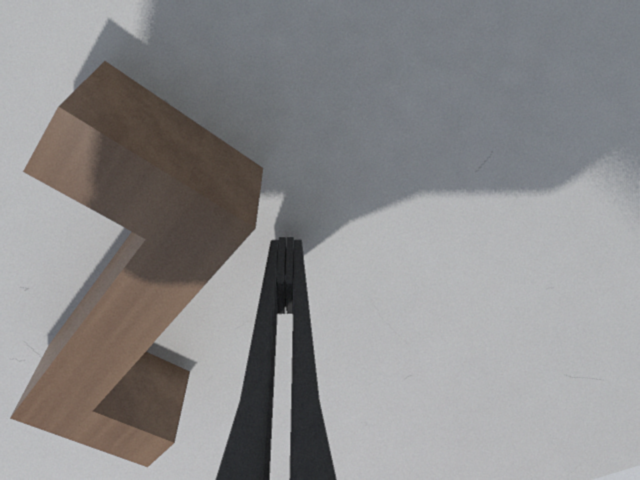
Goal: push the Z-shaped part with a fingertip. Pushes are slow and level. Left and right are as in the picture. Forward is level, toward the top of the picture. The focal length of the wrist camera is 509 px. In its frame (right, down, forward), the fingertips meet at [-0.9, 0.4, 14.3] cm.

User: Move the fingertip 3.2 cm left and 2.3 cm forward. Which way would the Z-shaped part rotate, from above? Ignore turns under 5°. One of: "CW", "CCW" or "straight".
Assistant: CCW

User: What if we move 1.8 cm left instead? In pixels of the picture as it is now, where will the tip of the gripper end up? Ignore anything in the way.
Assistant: [221, 253]
